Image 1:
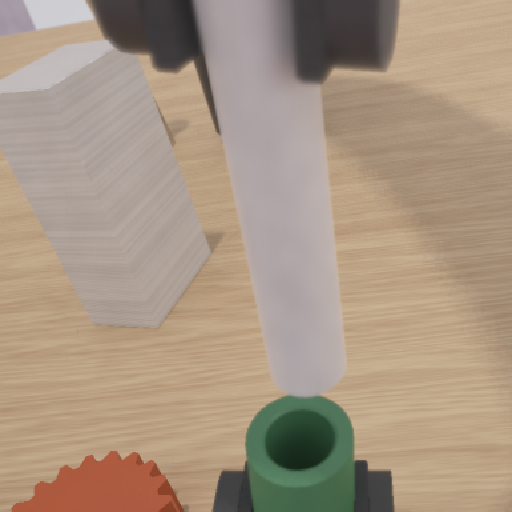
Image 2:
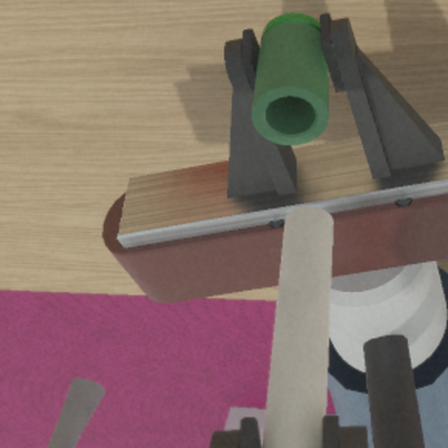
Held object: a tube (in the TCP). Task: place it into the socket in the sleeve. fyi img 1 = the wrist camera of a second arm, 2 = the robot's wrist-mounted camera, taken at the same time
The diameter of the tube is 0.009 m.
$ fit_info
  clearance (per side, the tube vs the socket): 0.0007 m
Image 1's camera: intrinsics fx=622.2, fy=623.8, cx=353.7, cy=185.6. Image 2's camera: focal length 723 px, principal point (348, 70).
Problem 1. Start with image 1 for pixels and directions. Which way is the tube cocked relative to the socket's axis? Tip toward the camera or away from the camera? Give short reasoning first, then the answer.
If it were straight, the tube would be seen about 43° from end-on
It's seen about 40° from end-on
Its back end leans 43 - 40 = 3° toward the camera, so its tip points away from the camera
So: Away
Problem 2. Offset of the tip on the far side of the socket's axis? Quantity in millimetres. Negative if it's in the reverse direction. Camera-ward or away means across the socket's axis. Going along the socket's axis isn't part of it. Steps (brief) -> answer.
Image 1: tip at (308, 364), socket at (299, 436)
Image 2: tip at (309, 221), socket at (290, 117)
Let g be the gap along the axis, d the offset away from image 1's camera, and s the offset to the right in image 1
s ≈ 1.7 mm
In image 1 it looks 7.7 mm out along the axis: 0.61 g + 0.79 d - 0.01 s = 7.7
In image 2 it looks 19.2 mm out along the axis: 0.65 g - 0.7 d - 0.31 s = 19.2
Solving: g = 22.3 mm, d = -7.5 mm
So: -7.5
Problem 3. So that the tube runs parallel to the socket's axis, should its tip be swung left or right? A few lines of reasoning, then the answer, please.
Tip at (308, 364)
30 mm back along its center line: (275, 144)
If it were straight, that would be at (296, 133)
The difference has a component of 21.4 px left
At about 11.02 px/mm, that's 21.4 / 11.02 = 1.9 mm
Its back end leans asin(1.9 / 30) = 4° that way, so its tip points right
So: Left
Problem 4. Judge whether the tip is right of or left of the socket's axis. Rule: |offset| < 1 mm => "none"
Right
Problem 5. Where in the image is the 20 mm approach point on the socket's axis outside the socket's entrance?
(292, 335)
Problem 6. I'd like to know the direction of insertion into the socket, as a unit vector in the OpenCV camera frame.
[0.00, 0.86, 0.51]
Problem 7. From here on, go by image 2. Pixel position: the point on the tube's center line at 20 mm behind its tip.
(302, 320)
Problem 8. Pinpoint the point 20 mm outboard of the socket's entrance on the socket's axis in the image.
(286, 187)
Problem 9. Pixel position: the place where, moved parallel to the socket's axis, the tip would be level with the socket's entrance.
(311, 140)
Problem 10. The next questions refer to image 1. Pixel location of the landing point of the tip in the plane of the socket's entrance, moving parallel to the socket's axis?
(314, 482)
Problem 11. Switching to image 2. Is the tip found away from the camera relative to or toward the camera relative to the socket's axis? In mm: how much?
6.3 mm away
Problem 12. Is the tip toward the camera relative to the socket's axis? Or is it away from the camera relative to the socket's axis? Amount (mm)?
6.3 mm away
